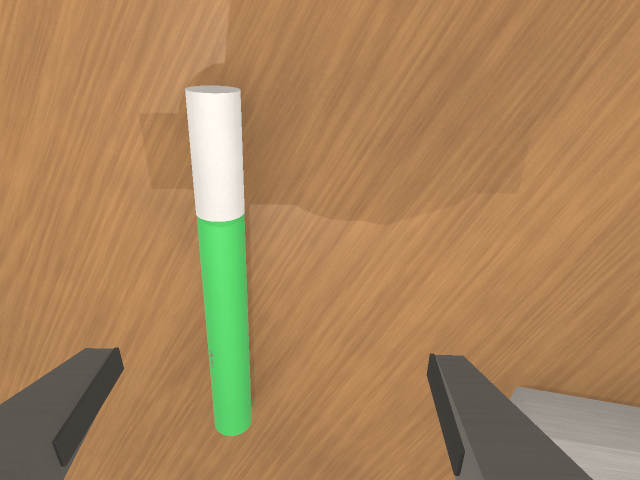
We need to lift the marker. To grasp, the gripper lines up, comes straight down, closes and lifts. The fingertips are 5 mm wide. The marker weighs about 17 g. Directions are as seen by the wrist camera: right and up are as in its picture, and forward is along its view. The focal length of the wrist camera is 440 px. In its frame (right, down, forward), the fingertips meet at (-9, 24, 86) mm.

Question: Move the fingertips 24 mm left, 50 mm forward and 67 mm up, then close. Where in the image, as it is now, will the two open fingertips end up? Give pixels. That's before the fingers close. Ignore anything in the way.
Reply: (116, 100) and (309, 102)

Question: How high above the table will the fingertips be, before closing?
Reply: 6 mm

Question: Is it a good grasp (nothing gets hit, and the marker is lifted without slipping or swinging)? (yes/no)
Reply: yes

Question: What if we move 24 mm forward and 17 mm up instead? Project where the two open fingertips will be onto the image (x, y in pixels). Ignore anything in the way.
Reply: (165, 266) and (404, 270)
